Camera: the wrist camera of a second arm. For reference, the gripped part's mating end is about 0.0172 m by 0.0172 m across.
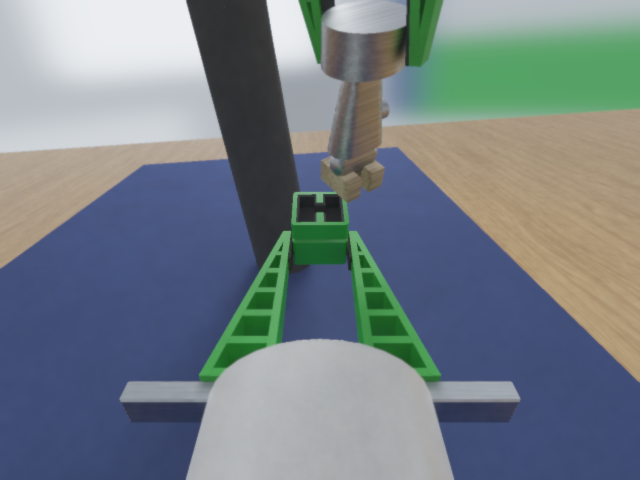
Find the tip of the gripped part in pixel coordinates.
(350, 183)
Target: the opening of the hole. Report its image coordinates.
(319, 207)
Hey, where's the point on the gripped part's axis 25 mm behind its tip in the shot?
(356, 128)
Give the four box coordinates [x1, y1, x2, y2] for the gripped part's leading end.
[324, 165, 376, 203]
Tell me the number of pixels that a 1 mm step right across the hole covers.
2.4
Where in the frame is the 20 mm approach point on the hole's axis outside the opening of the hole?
(320, 165)
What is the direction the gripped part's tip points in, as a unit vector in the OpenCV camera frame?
[-0.02, 0.64, 0.77]
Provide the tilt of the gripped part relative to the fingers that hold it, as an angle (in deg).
13
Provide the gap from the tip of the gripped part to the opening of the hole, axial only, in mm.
11.1
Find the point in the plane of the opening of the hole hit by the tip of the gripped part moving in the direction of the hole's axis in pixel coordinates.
(349, 205)
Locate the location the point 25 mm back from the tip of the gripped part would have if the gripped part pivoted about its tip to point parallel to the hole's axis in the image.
(354, 123)
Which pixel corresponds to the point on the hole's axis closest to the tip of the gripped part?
(319, 184)
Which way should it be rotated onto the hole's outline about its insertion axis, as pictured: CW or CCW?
CW
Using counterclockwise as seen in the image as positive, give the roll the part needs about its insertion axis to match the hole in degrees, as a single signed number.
-35
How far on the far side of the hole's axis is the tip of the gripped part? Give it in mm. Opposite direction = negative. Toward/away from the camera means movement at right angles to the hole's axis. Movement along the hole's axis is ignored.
+1.8
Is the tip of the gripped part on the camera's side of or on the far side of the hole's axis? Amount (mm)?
1.8 mm to the far side
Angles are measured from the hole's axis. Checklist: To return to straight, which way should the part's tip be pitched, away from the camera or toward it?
The tip should be pitched 8° toward the camera.
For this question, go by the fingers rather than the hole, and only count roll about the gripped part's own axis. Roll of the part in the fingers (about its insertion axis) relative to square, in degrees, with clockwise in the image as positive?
26°
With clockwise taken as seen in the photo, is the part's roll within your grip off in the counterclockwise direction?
No
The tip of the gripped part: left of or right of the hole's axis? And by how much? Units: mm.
12.2 mm right
